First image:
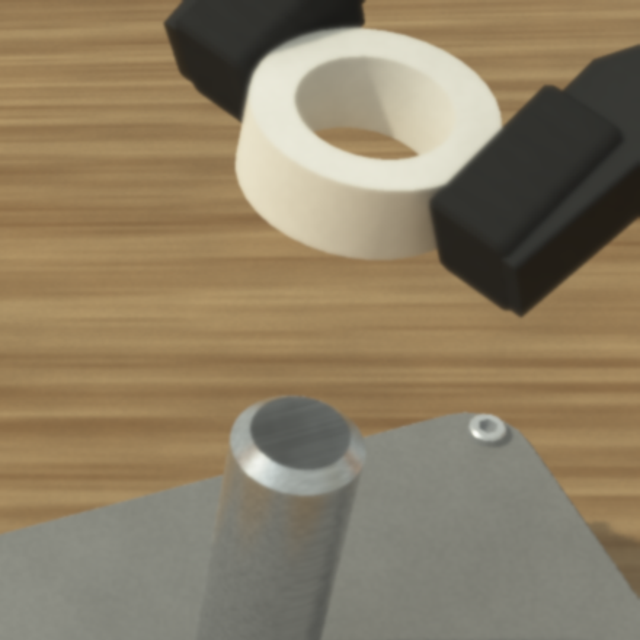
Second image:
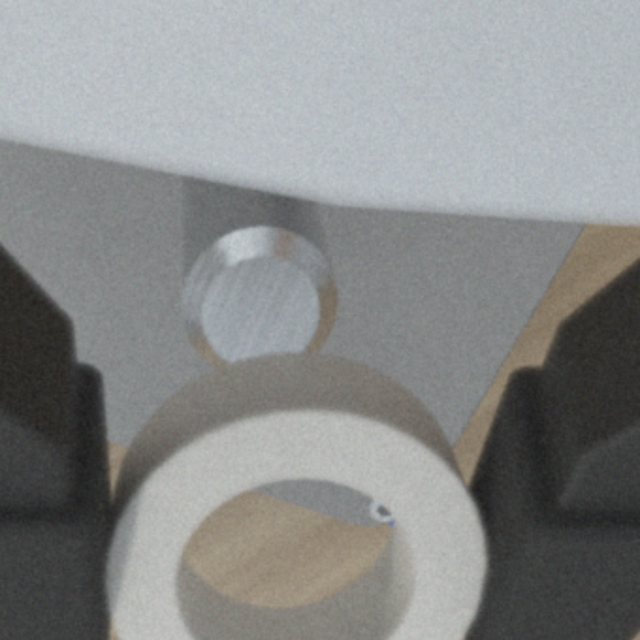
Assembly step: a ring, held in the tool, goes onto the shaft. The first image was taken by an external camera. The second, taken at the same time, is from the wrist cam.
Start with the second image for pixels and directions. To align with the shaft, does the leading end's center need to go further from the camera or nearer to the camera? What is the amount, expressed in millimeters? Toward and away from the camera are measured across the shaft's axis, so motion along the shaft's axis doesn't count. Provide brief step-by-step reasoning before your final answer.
The second image: leading end at (284, 516), shaft at (260, 314)
The first image: leading end at (357, 178), shaft at (300, 432)
Let g be the gap along the axis, d the offset away from the second image's camera, and s the offset to the right in the second image
s ≈ 0.0 mm
In the second image it looks 14.1 mm out along the axis: 0.39 g + 0.92 d = 14.1
In the first image it looks 26.6 mm out along the axis: 0.69 g - 0.65 d - 0.31 s = 26.6
Solving: g = 37.9 mm, d = -0.7 mm
Answer: 0.7 mm further
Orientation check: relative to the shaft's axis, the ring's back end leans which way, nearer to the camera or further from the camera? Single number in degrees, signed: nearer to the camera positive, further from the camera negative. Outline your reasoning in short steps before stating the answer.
Leading end at (284, 516)
10 mm back along its center line: (295, 592)
If it were straight, that would be at (294, 596)
The difference has a component of 4.0 px nearer to the camera
At about 12.25 px/mm, that's 4.0 / 12.25 = 0.3 mm
Its back end leans asin(0.3 / 10) = 2° that way, so its leading end points further from the camera
Answer: 2
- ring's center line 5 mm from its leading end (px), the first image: (366, 140)
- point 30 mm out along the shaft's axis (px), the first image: (341, 238)
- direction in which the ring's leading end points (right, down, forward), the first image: [-0.05, 0.65, 0.76]
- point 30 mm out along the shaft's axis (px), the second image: (279, 471)
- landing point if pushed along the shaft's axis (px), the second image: (259, 306)
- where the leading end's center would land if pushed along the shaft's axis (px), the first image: (304, 428)
